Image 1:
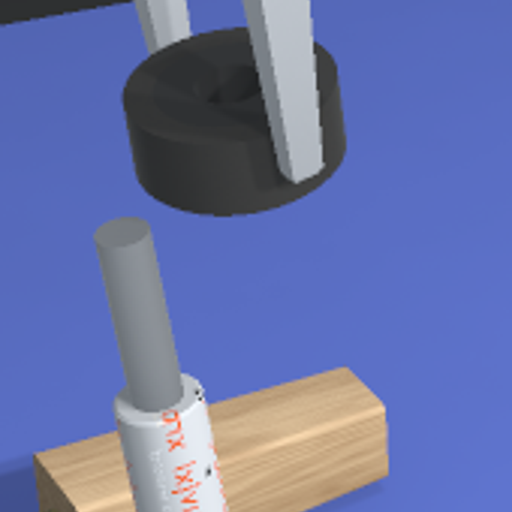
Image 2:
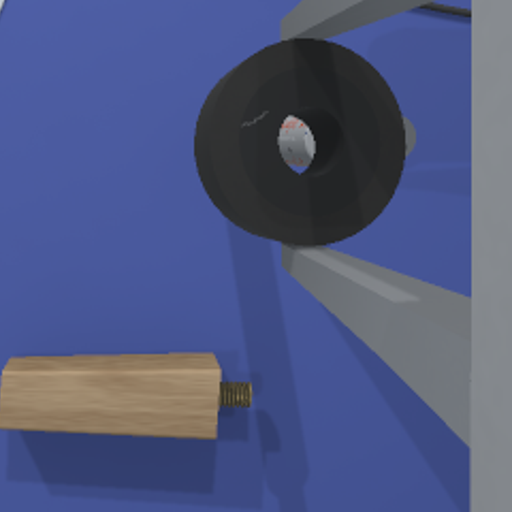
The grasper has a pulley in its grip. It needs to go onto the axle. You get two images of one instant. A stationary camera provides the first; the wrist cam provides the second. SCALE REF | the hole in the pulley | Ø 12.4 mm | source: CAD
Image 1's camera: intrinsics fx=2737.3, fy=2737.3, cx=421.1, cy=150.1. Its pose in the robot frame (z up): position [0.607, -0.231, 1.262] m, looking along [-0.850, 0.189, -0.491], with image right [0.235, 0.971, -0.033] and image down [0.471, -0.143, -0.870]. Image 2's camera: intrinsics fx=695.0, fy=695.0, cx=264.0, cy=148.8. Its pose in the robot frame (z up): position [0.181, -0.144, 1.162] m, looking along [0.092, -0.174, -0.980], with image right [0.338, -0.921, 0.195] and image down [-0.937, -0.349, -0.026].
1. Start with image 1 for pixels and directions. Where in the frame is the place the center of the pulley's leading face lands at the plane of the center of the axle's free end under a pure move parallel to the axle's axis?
[243, 170]
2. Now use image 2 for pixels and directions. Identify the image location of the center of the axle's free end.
[395, 137]
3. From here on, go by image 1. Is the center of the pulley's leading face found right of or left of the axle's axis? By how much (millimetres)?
right, 23 mm
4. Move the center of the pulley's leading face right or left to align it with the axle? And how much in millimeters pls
left, 23 mm
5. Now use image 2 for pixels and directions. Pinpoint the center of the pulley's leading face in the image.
[285, 146]
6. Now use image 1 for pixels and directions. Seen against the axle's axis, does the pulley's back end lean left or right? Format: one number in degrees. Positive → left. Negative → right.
-1
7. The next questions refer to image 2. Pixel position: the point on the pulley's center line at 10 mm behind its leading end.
[302, 143]
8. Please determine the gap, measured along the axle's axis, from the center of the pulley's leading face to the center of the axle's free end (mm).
3 mm
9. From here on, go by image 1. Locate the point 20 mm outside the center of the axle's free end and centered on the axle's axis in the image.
[100, 131]
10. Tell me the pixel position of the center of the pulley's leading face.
[241, 157]
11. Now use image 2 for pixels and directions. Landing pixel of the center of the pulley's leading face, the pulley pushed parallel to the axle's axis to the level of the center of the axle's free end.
[281, 146]
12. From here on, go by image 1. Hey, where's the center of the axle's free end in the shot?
[121, 232]
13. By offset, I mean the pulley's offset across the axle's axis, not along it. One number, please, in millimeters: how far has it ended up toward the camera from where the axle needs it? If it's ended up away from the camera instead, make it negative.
-12 mm
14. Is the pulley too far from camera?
Yes
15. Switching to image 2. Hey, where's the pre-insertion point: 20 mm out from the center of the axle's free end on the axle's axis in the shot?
[445, 136]
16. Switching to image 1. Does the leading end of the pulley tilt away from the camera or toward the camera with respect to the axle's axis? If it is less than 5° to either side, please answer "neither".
neither
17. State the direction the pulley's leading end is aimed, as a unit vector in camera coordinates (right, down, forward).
[0.09, 0.83, 0.55]
